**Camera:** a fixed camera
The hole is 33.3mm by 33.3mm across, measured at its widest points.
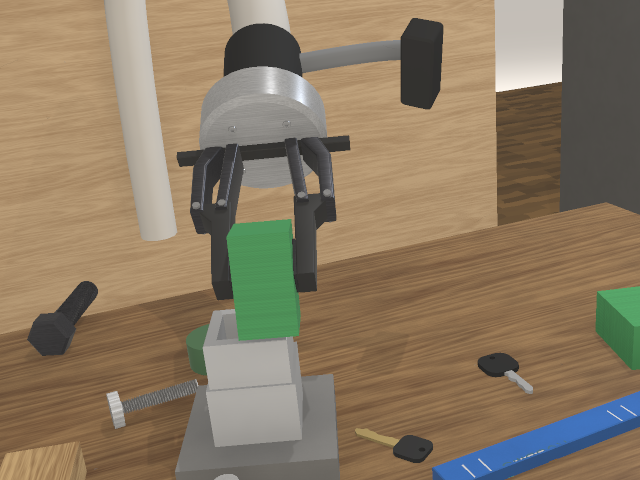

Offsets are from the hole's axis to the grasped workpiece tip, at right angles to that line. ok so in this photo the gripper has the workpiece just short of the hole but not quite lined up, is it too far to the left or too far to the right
too far to the right

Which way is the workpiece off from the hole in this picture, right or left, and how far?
Right, 12.8 mm

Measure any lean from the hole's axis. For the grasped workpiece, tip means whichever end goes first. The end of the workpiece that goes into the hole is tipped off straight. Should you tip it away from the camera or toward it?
away

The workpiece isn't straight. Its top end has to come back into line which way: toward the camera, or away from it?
toward

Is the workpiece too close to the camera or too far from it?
Too close
